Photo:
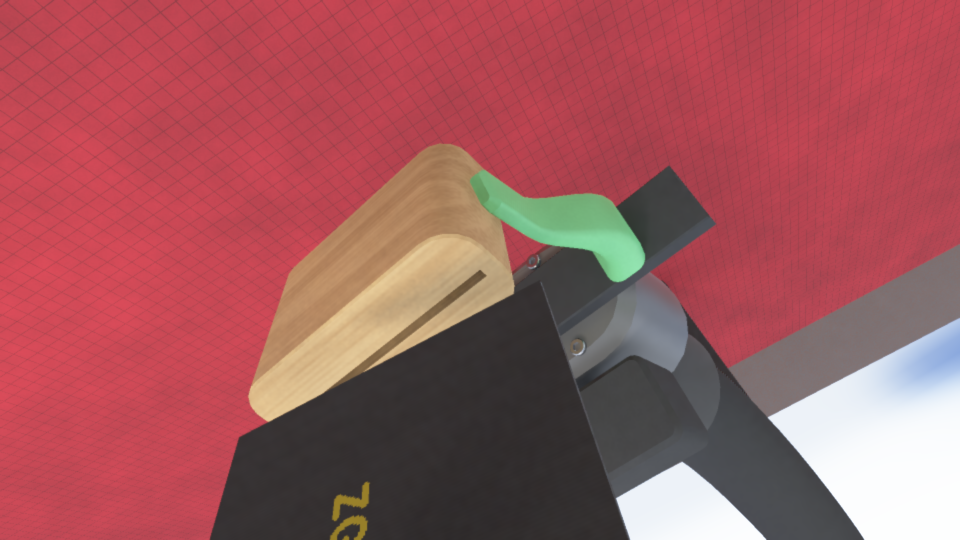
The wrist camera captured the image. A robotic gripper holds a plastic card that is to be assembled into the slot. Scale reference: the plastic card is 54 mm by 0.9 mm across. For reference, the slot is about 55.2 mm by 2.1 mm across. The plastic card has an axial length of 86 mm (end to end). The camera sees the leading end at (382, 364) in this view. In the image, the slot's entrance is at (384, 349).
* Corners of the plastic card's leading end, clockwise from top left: (246, 432), (530, 283), (533, 287), (249, 435)
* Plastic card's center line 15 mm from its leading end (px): (379, 442)
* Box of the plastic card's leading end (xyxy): [246, 283, 533, 435]
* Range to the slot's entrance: 12.7 cm
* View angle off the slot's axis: 41.6°
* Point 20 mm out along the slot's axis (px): (378, 423)
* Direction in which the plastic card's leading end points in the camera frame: [-0.11, -0.55, 0.83]
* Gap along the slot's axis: 28 mm
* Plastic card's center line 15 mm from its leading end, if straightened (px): (375, 443)
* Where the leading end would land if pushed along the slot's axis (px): (391, 263)
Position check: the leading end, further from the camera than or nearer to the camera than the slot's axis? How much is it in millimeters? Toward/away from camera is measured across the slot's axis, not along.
22 mm nearer
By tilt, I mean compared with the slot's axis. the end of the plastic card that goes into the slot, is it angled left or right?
left
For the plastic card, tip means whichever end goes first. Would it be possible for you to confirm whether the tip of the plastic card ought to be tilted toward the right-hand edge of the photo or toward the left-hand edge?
It ought to be tilted toward the right-hand edge.
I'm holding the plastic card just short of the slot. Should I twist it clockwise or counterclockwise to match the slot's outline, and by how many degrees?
Counterclockwise, 12.2 degrees.
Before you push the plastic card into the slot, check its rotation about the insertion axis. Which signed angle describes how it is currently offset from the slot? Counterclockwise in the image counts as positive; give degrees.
-12.2°
